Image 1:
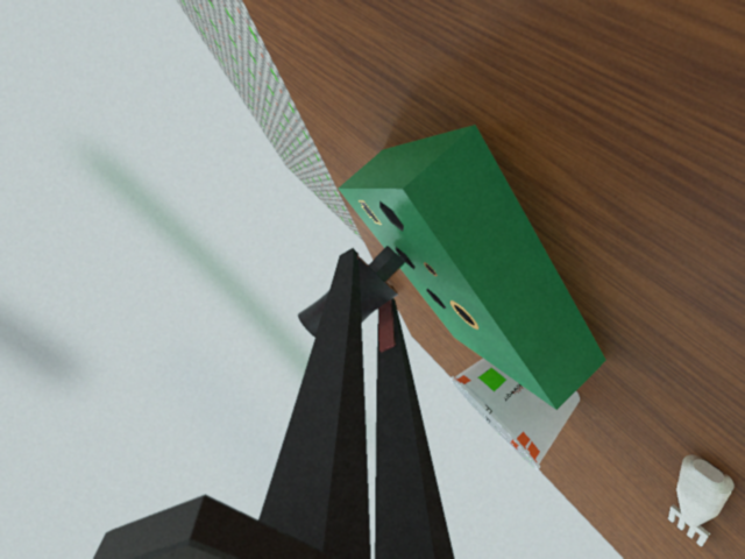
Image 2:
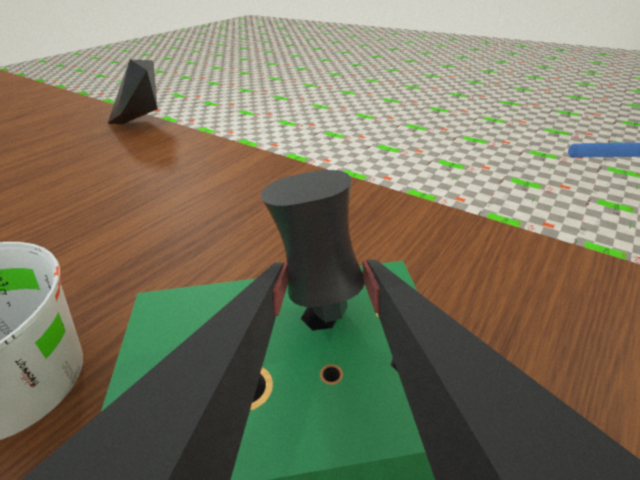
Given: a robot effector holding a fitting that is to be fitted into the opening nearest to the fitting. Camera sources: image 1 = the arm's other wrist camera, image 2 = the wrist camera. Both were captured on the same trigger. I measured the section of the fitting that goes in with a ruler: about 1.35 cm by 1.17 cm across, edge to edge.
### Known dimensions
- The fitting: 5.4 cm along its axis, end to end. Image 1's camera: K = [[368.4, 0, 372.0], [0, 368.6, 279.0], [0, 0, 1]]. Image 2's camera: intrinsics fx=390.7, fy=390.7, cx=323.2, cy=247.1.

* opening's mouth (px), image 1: (404, 258)
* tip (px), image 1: (396, 254)
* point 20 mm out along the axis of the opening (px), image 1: (374, 285)
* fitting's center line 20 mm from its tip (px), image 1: (367, 283)
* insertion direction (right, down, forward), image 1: [0.74, -0.67, 0.09]
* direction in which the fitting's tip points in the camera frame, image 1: [0.69, -0.72, -0.06]
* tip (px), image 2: (331, 310)
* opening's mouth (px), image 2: (320, 316)
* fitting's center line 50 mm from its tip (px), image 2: (308, 197)
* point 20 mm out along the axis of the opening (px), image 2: (318, 279)
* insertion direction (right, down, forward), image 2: [0.03, 0.78, 0.62]
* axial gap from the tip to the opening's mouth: 2 mm
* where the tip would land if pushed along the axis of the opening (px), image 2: (331, 314)
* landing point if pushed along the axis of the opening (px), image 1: (399, 251)

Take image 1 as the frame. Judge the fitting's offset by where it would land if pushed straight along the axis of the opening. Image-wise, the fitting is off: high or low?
High

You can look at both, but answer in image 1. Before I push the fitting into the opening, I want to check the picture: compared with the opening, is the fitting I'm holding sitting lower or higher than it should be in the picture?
higher

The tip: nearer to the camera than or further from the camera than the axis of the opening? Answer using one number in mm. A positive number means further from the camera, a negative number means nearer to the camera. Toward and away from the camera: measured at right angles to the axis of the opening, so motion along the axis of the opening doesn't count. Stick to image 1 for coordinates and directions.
-2

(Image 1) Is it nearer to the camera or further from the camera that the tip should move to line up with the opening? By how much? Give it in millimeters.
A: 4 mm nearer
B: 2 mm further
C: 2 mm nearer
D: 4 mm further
B

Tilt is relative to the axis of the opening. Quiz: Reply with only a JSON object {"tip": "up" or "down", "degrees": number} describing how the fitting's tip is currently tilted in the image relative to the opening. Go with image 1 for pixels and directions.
{"tip": "up", "degrees": 3.8}

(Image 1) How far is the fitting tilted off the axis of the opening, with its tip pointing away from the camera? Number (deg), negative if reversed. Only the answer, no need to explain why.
-8.8

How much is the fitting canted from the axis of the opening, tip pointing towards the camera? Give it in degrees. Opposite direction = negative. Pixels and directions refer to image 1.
8.8

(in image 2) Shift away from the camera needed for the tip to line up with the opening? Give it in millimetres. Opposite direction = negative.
-1
